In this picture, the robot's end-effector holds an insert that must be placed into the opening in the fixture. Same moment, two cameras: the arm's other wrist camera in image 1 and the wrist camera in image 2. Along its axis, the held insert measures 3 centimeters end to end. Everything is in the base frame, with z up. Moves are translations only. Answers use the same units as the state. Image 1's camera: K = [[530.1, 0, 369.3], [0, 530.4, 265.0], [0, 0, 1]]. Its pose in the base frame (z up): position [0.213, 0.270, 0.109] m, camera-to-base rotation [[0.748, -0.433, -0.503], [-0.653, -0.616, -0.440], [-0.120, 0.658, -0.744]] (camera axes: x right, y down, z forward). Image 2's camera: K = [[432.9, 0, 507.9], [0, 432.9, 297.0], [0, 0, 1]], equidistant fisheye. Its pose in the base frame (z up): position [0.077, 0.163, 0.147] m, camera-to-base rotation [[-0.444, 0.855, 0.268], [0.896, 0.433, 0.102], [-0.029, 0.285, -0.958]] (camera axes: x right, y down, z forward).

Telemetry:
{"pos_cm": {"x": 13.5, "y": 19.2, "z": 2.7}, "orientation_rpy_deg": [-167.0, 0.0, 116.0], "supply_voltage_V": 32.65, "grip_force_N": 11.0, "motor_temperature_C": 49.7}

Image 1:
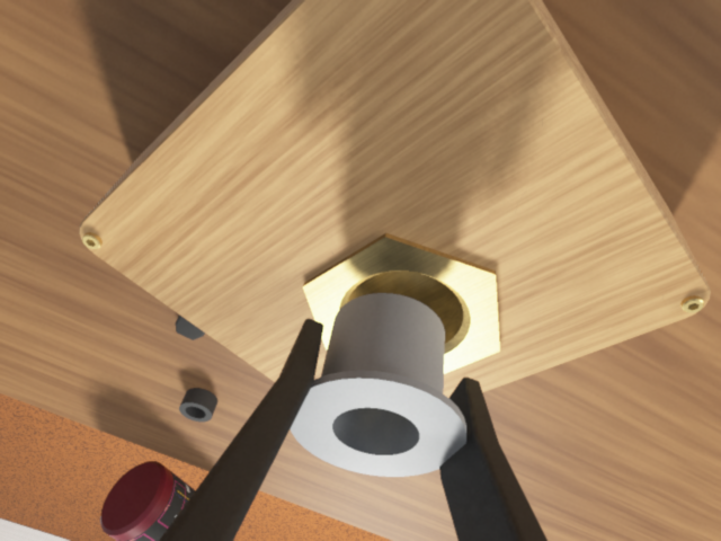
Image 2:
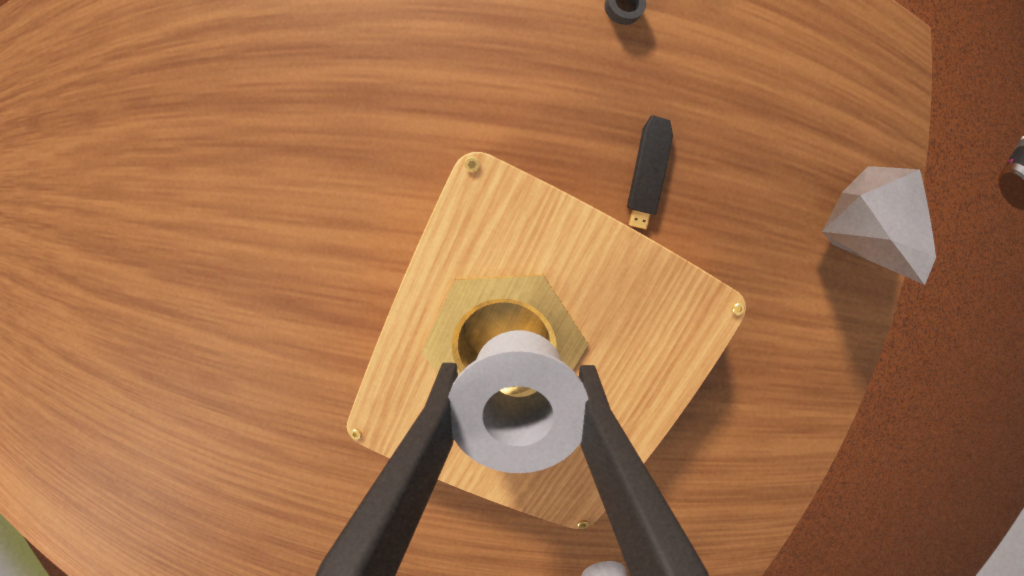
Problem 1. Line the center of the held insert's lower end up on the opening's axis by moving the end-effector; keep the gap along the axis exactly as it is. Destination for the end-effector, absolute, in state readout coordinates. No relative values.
{"x": 13.4, "y": 18.5, "z": 2.7}
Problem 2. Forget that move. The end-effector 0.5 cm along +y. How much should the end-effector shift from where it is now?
{"x": 0.0, "y": 0.5, "z": 0.0}
